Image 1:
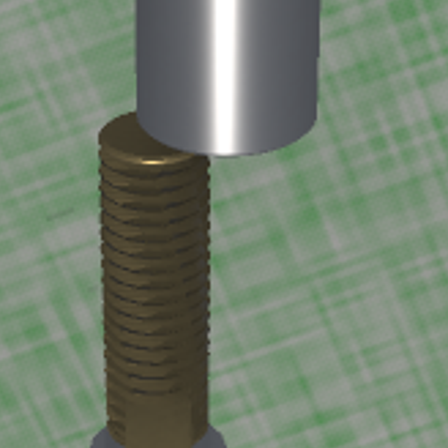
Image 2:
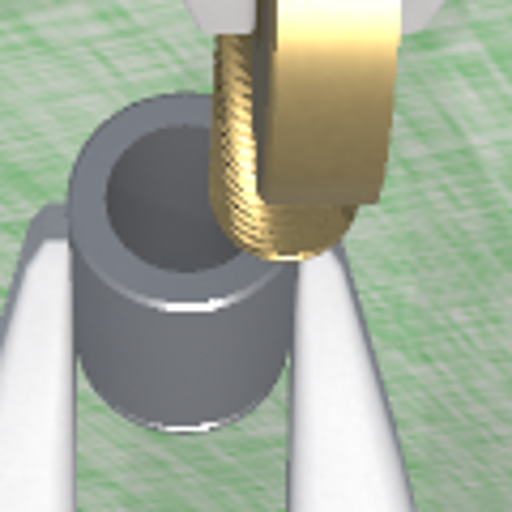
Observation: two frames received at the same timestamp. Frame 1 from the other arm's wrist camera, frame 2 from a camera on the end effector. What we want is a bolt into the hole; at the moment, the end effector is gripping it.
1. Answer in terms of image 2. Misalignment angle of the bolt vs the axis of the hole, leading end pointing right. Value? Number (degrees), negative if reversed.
0
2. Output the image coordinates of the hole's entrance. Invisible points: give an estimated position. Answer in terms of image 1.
[226, 117]
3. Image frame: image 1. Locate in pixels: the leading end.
[153, 132]
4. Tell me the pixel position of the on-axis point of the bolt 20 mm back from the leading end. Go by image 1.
[156, 326]
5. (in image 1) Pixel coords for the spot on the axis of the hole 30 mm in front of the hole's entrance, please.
[225, 401]
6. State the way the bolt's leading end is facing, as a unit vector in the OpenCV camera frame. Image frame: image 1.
[-0.02, -0.88, -0.47]
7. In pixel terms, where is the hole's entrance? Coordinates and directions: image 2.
[186, 197]
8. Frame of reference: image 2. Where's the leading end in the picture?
[284, 195]
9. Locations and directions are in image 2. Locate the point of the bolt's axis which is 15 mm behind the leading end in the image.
[294, 94]
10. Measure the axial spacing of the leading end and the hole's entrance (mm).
1.2 mm
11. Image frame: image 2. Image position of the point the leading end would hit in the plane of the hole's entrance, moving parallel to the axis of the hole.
[283, 202]
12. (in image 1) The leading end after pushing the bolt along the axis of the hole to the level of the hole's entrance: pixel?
[153, 120]
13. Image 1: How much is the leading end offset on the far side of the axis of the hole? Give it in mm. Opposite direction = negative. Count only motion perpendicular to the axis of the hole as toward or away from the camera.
-0.6
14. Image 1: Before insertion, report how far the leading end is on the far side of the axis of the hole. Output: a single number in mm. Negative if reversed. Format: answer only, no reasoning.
-0.6
